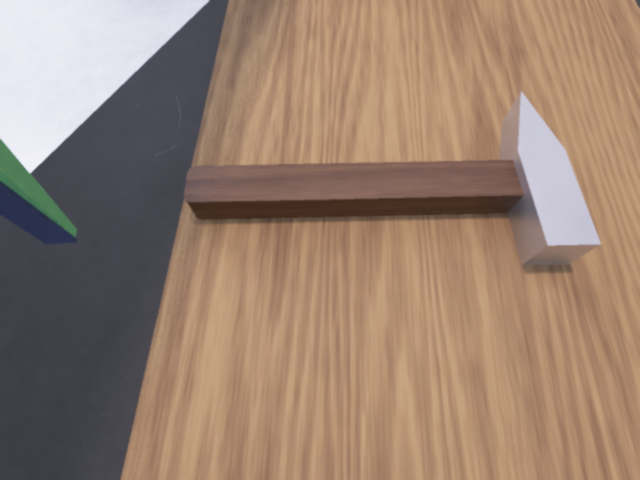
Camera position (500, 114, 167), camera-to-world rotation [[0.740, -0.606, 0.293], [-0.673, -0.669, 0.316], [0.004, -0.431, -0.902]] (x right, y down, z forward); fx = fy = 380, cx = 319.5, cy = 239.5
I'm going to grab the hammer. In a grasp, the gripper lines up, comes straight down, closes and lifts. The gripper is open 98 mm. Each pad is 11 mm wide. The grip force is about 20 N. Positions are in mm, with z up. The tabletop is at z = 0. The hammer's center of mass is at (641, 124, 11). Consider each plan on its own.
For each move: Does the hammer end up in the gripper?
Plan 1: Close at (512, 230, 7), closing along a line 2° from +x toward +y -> No
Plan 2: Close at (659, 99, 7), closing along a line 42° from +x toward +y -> No
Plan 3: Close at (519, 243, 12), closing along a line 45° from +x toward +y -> No
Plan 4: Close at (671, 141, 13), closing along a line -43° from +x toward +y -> Yes
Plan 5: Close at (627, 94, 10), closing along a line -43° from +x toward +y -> Yes
